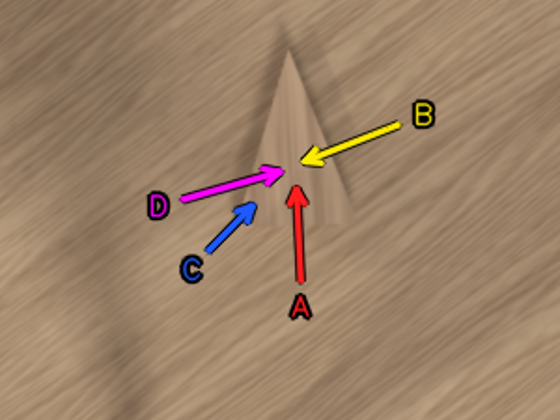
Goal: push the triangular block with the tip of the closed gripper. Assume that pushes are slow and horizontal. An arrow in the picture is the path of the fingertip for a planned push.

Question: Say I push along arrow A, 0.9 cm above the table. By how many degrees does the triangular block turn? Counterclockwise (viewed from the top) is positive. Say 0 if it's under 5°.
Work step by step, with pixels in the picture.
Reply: The push goes from (300, 280) to (296, 189).
In the picture, it goes mostly up.
The center of mass is at (293, 167).
The push's line passes through the center of mass.
Pushing up, through the center of mass, slides it with almost no turn.
Answer: 0
